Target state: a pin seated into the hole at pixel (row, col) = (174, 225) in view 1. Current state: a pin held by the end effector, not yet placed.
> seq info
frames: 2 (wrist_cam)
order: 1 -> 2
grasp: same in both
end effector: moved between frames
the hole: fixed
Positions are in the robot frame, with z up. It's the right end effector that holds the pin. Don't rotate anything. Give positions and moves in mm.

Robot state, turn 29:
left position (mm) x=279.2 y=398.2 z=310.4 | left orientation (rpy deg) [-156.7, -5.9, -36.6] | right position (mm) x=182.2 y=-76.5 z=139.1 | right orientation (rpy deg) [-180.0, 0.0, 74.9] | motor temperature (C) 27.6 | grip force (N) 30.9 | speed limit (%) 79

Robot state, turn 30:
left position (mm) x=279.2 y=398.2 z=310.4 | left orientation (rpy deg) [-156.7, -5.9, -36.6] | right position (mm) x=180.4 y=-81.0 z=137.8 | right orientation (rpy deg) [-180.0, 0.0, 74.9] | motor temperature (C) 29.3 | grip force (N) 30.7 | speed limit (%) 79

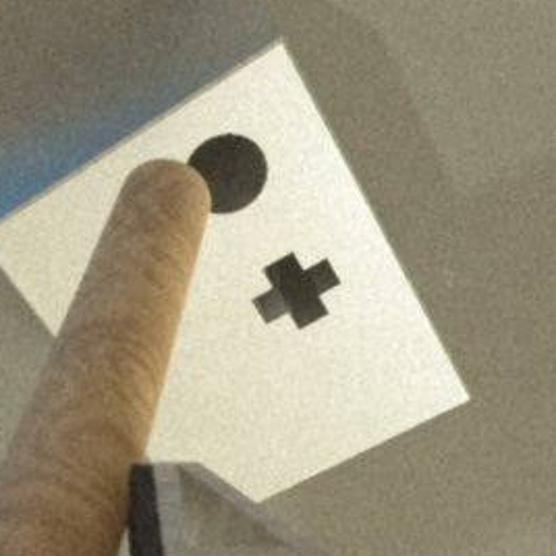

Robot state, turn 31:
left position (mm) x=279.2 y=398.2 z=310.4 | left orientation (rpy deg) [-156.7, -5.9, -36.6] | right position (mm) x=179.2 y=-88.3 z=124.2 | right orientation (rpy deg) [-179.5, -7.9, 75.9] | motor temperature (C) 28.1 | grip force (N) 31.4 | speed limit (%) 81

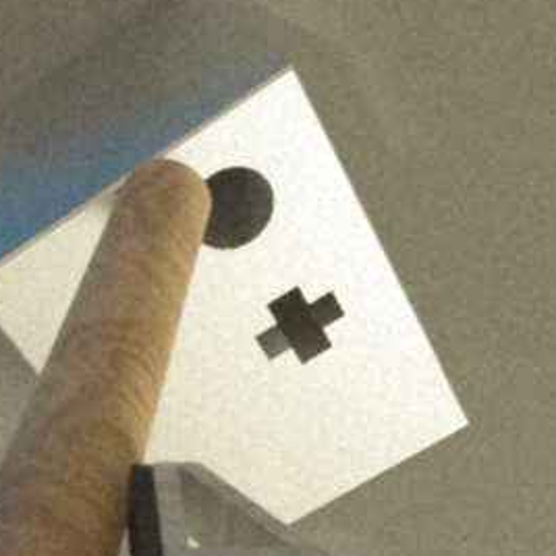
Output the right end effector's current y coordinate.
-88.3
